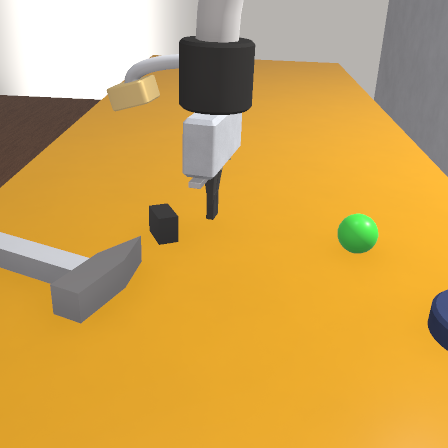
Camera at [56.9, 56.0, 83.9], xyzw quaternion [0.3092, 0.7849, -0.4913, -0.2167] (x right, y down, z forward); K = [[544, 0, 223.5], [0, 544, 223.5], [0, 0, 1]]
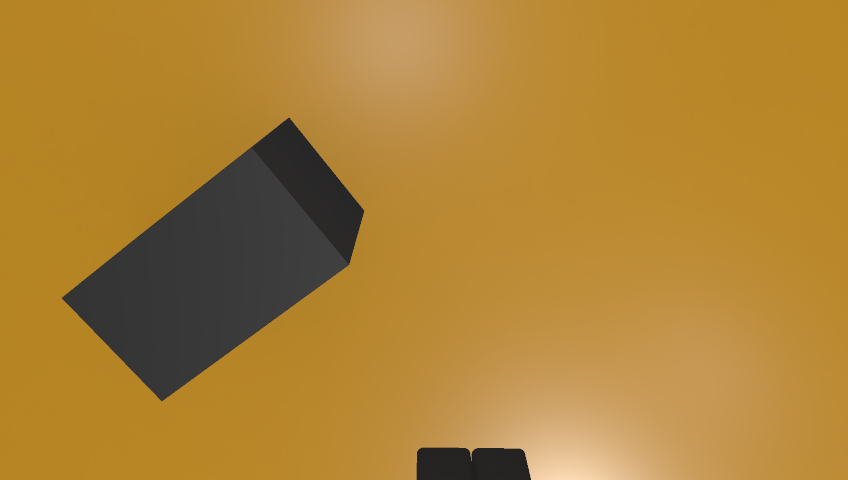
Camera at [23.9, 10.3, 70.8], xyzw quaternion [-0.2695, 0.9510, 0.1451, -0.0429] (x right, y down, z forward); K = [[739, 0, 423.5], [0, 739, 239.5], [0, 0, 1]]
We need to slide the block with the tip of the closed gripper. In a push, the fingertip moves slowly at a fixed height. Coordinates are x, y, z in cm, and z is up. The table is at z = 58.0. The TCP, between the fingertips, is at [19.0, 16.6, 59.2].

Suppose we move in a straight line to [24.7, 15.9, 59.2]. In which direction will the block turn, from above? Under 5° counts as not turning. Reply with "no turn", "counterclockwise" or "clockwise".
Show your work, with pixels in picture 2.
The push goes from [470, 466] to [210, 279].
In picture 2, it goes mostly left.
The center of mass is at [229, 249]. Projected to the push's height, it's at [233, 245].
The push's line passes below the center of mass.
Pushing left, below the center of mass, turns it clockwise.
Answer: clockwise
